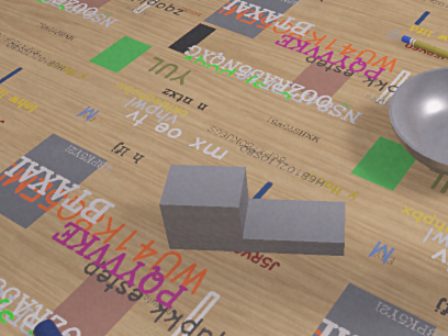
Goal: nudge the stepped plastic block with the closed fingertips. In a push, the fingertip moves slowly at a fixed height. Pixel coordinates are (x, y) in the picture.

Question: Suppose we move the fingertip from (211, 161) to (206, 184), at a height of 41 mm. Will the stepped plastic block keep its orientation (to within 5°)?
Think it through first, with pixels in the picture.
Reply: In the picture, it goes mostly down.
The center of mass is at (233, 213). Projected to the push's height, it's at (231, 197).
The push's line passes left of the center of mass.
Pushing down, left of the center of mass, turns it counterclockwise.
Answer: No.
